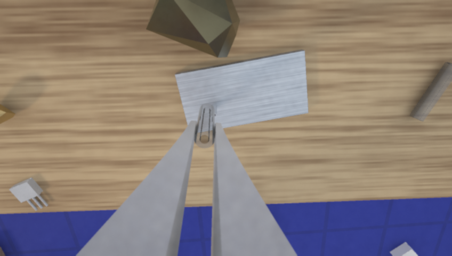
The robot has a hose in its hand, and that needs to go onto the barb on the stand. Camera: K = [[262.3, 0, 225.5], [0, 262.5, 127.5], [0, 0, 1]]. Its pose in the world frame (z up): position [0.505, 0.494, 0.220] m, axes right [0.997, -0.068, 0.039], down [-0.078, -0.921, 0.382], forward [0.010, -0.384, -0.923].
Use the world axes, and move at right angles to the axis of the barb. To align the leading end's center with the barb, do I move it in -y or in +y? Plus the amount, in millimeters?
-y, 4 mm
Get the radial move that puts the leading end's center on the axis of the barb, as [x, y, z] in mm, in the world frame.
[3.8, -4.0, 0.0]
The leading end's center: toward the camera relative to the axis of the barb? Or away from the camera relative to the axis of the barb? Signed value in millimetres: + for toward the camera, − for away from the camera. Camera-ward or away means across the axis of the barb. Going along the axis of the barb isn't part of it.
+3
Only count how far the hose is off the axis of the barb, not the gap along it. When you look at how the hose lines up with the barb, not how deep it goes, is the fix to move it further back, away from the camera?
Yes
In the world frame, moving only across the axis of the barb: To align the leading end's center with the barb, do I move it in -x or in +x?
+x
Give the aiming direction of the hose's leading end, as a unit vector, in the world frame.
[0.00, 0.00, -1.00]
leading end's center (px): (207, 110)
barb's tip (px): (213, 115)
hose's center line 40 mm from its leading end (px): (204, 138)
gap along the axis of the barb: 2 mm
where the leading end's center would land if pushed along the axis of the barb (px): (207, 109)
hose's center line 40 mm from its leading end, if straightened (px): (204, 138)
